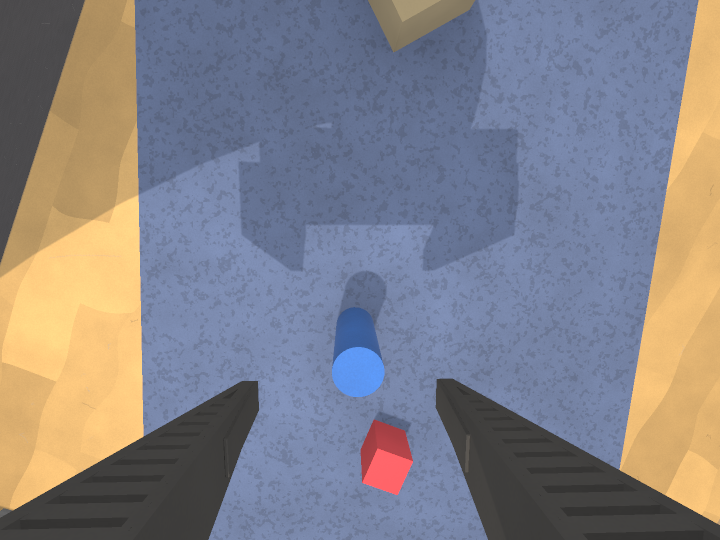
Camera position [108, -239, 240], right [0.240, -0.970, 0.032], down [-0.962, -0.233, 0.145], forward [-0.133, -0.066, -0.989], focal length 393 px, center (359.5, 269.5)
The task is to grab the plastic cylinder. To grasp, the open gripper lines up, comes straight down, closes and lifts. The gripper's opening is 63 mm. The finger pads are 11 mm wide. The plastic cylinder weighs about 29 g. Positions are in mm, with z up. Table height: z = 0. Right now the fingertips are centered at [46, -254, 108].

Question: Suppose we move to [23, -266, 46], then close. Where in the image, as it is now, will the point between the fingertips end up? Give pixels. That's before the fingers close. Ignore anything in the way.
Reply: [360, 385]

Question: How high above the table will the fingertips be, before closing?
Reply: 46 mm

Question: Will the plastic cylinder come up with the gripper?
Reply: No

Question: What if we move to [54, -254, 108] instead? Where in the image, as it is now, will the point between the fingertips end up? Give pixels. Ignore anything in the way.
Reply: [352, 374]

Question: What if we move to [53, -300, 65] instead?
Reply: [445, 358]

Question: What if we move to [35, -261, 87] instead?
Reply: [357, 398]

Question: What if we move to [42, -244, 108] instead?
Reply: [319, 397]
